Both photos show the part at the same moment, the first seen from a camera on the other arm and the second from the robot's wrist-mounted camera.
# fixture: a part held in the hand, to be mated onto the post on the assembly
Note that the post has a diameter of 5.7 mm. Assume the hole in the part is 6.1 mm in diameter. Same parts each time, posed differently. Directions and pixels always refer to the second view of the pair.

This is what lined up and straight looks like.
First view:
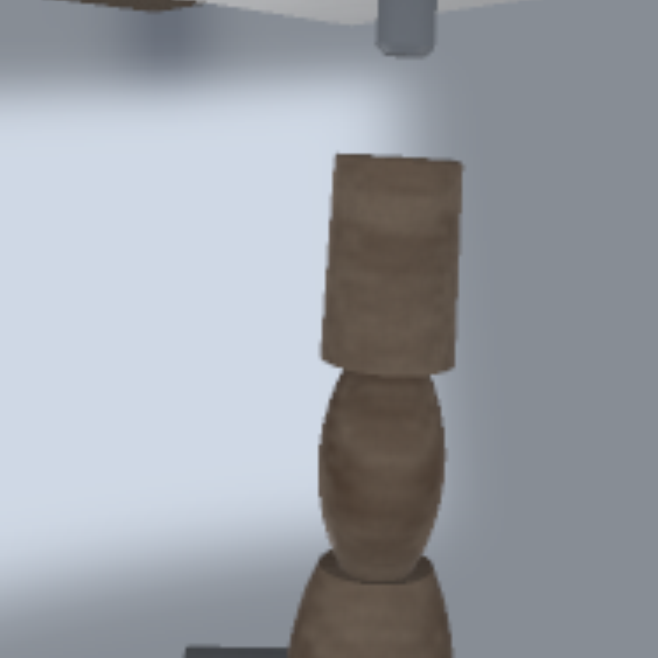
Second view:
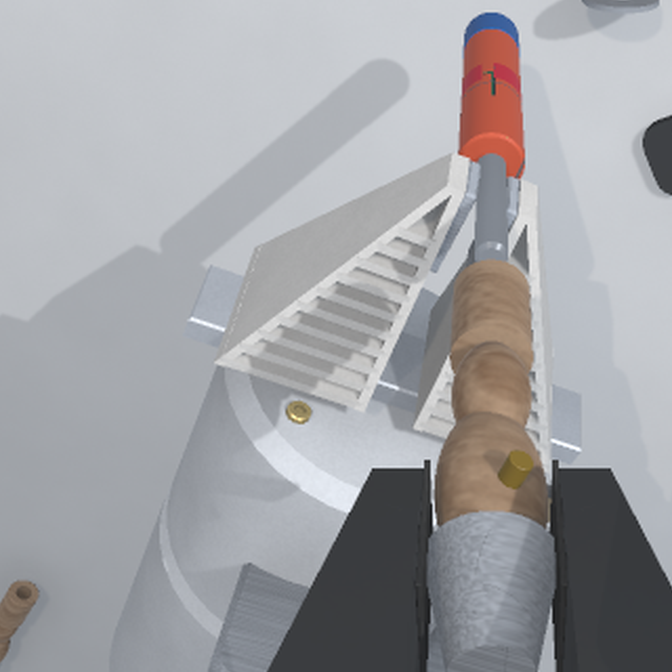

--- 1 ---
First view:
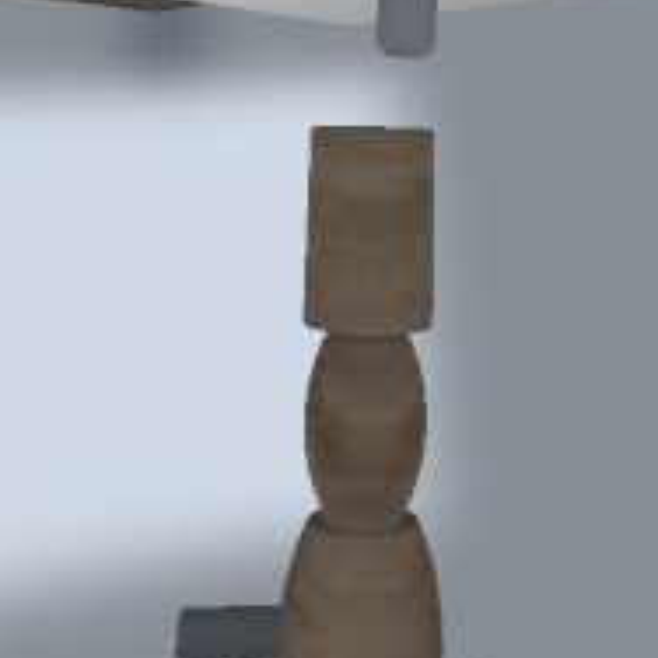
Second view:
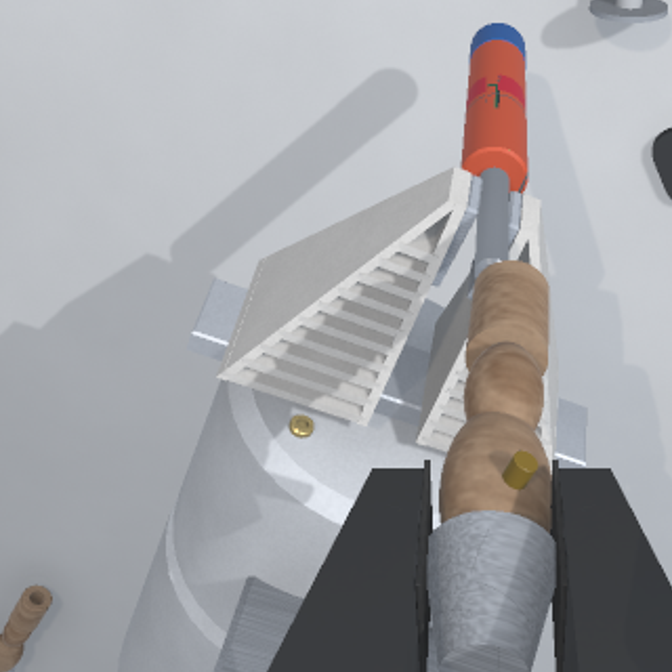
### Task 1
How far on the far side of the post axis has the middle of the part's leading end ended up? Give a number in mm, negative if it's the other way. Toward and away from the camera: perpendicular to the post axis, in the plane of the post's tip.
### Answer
-2
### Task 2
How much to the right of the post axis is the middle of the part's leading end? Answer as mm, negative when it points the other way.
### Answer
3
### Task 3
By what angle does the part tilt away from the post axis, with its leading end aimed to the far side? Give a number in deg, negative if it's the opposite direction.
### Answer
0
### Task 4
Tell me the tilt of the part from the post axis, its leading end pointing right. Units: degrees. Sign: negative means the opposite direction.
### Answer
2

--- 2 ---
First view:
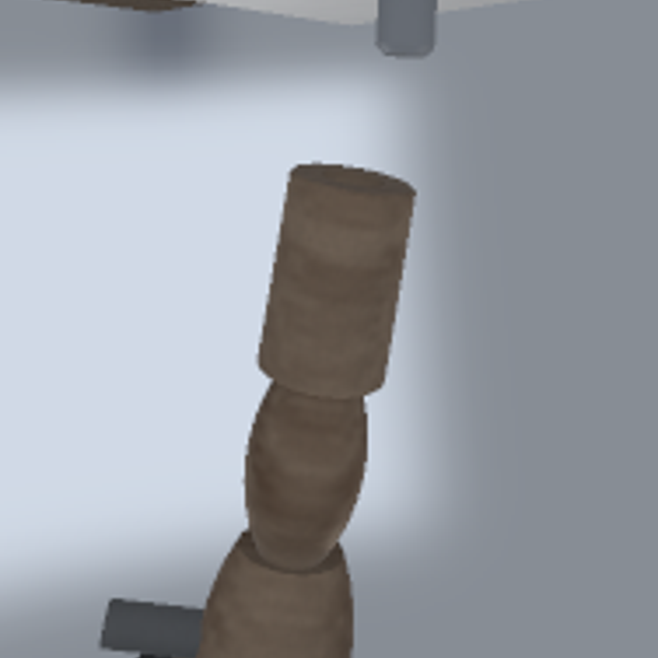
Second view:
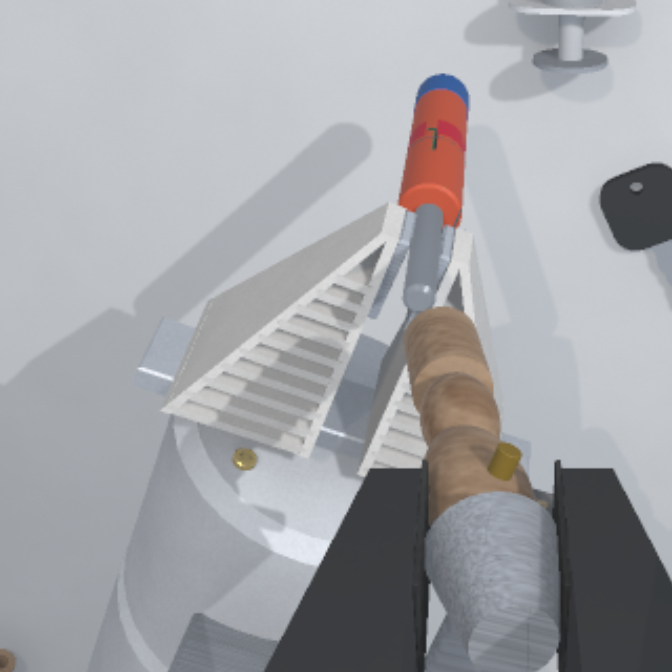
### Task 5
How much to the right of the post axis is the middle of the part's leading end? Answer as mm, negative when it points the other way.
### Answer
4
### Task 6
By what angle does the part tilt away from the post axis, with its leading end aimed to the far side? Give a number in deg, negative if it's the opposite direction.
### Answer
7
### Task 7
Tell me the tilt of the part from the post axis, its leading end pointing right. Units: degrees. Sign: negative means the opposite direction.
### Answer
-8

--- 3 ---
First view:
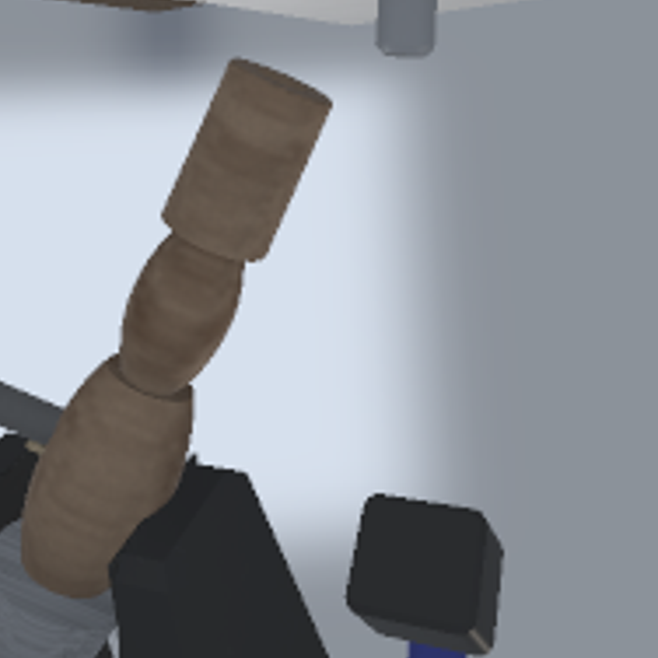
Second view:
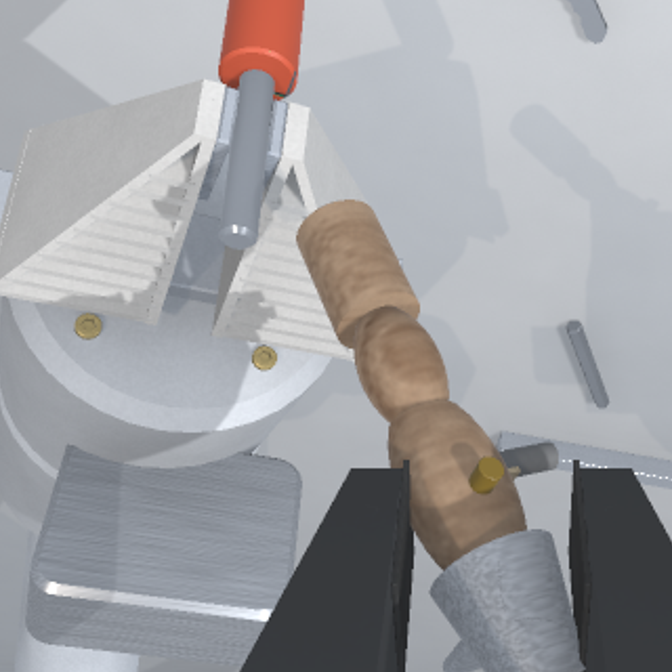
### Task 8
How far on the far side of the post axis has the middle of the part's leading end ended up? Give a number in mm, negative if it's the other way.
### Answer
-9
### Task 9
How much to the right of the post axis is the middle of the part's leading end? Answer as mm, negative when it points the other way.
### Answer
14
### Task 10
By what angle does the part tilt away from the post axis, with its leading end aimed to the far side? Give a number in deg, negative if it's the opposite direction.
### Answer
7
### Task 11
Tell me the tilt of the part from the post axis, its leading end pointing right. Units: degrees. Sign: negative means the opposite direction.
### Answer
-21
